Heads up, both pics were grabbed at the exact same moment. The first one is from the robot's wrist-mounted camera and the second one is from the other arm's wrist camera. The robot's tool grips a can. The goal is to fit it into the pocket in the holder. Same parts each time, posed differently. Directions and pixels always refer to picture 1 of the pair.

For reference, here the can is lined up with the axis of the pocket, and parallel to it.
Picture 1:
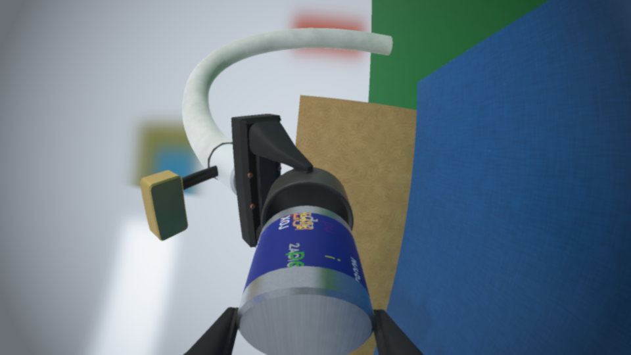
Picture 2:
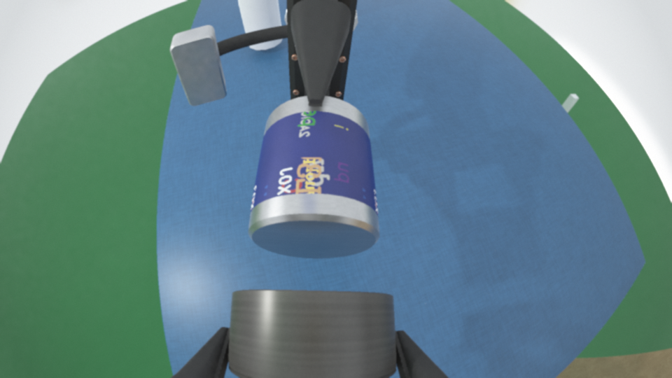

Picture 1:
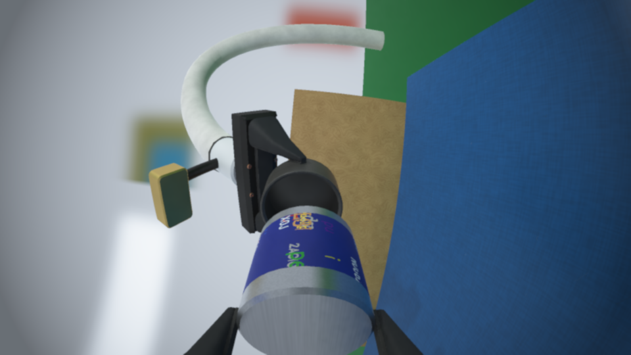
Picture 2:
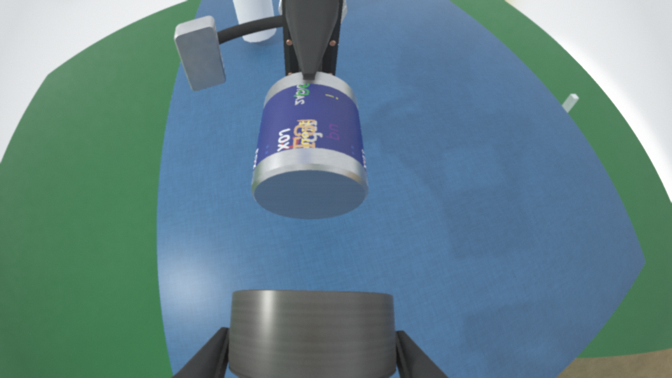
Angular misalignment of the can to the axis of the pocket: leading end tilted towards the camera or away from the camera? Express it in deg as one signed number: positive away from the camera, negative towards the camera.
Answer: 2
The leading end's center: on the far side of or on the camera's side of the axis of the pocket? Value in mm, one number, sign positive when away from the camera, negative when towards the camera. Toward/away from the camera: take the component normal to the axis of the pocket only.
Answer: -2.7
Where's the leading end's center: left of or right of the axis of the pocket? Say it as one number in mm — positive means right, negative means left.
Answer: 3.8
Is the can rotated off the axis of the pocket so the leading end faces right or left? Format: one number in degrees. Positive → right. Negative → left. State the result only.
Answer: 1
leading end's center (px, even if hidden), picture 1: [306, 246]
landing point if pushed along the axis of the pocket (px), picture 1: [305, 207]
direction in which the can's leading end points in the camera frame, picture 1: [-0.01, -0.34, 0.94]
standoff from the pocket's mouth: 52.6 mm

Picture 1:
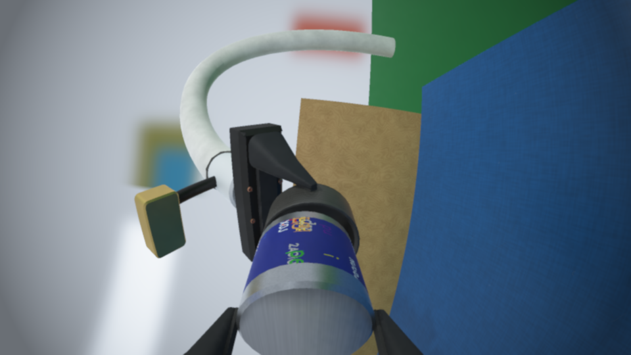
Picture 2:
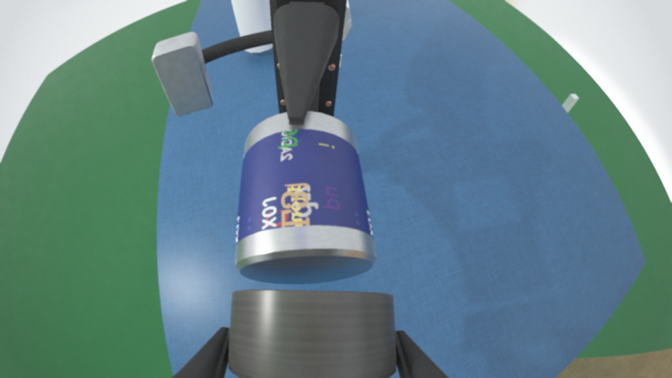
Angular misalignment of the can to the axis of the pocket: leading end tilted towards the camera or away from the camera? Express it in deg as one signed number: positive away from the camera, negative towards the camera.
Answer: 5
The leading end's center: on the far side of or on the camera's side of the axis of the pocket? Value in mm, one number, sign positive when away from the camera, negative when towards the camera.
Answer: -2.9
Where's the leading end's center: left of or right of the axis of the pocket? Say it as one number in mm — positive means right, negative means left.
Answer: -3.9
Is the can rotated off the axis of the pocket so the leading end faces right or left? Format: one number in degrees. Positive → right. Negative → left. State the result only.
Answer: -1
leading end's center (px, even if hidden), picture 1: [305, 252]
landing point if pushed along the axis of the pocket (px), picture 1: [305, 242]
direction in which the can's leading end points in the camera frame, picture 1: [-0.03, -0.25, 0.97]
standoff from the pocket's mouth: 11.5 mm

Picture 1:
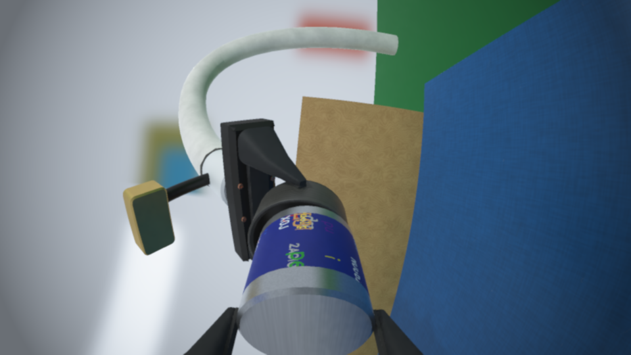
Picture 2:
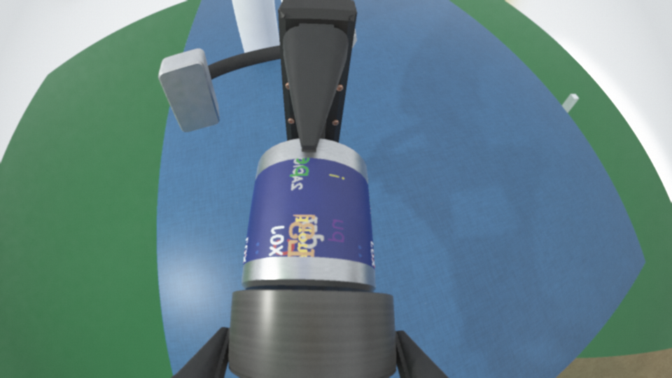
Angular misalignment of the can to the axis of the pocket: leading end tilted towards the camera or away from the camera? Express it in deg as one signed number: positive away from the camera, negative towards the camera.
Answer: 0
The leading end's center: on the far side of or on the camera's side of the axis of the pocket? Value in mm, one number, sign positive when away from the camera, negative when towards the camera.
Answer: -2.4
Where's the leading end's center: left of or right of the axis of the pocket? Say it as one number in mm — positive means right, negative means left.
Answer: 5.3
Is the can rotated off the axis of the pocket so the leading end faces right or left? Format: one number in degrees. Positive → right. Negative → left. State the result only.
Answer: -1
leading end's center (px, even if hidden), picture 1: [306, 246]
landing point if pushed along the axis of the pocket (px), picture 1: [306, 243]
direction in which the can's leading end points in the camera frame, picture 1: [-0.01, -0.34, 0.94]
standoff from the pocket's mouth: 2.5 mm

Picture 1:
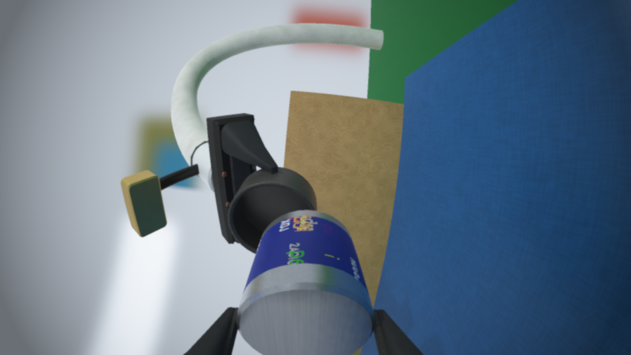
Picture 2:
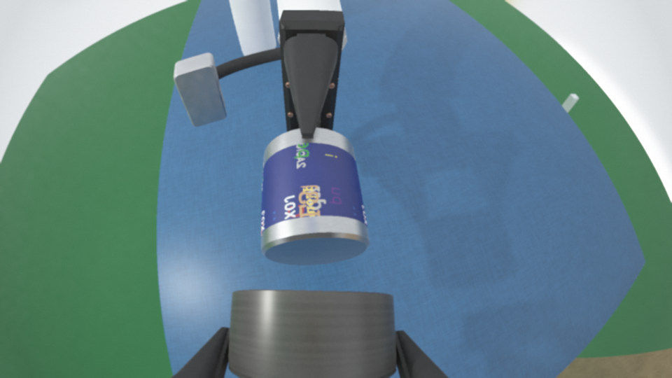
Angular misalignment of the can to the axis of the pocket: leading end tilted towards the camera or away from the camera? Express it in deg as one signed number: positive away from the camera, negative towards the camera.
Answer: 5
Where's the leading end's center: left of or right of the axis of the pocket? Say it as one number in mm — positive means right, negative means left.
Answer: 27.3
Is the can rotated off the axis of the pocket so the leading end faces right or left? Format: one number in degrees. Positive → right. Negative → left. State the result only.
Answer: 1
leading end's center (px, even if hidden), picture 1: [306, 251]
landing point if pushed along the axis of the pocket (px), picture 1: [307, 227]
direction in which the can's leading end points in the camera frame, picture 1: [-0.01, -0.27, 0.96]
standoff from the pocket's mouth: 29.1 mm

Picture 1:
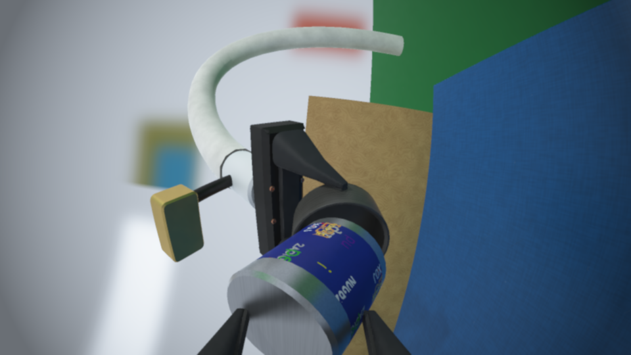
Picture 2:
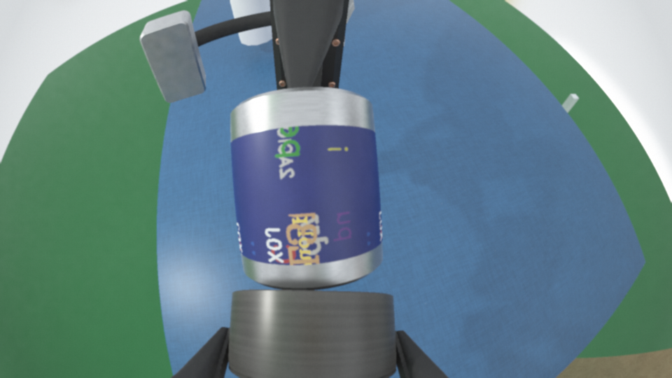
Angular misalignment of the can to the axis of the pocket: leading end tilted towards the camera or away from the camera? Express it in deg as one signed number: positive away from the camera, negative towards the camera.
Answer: 14
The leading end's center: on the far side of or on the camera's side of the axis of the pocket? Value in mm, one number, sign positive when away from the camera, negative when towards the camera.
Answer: -0.6
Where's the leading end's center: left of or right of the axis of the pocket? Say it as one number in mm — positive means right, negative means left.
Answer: -2.6
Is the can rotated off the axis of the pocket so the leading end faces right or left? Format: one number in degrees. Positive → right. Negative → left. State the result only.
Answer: 29
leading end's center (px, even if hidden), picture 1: [339, 261]
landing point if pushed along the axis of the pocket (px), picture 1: [337, 246]
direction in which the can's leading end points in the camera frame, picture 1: [0.51, -0.18, 0.84]
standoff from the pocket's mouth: 16.4 mm
